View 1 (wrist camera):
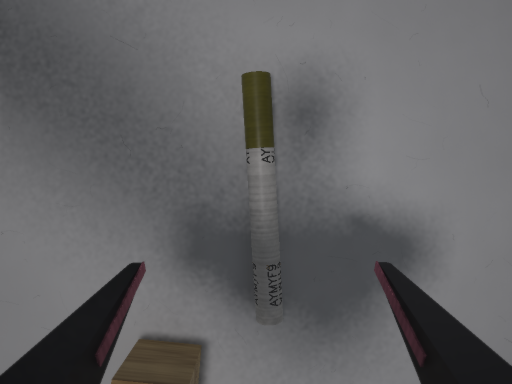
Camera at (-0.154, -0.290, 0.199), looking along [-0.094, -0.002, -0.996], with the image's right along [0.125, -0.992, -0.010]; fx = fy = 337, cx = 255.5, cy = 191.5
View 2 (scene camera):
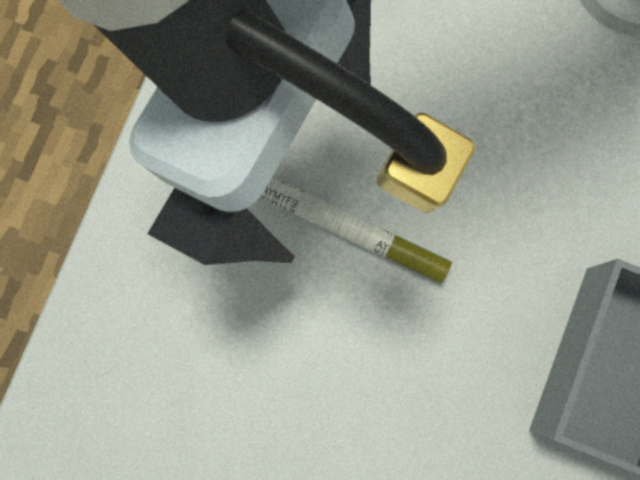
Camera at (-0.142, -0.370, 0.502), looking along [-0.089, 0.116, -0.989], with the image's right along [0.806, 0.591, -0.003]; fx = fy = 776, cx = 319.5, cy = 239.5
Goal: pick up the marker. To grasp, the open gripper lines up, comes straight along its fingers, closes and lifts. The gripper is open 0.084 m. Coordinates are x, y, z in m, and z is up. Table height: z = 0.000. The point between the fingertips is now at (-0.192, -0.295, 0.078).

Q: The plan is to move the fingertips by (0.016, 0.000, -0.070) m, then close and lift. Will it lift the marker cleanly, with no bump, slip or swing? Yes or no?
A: Yes

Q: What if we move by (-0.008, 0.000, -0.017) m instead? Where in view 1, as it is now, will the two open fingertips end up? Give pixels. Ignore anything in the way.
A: (156, 272) and (357, 272)
